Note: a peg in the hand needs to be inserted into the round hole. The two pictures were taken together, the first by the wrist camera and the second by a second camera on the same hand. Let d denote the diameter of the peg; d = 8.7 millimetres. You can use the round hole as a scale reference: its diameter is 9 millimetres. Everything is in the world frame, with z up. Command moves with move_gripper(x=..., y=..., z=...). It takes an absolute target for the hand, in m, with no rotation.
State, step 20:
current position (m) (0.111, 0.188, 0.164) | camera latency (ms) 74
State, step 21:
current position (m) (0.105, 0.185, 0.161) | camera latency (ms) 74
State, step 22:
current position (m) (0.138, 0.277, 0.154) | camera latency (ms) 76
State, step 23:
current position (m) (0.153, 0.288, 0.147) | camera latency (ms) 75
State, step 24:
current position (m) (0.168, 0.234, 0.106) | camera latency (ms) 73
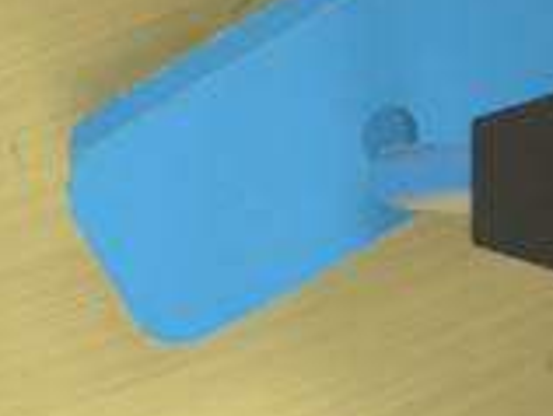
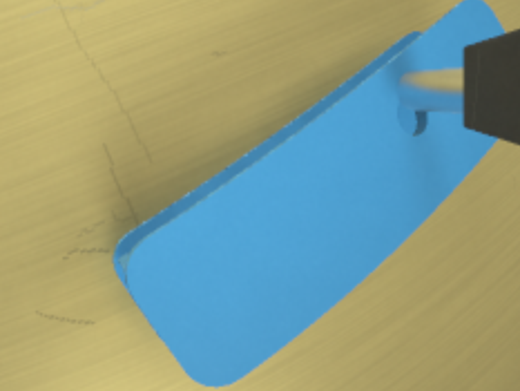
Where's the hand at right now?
(0.168, 0.234, 0.106)
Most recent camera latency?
73 ms
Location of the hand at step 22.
(0.138, 0.277, 0.154)
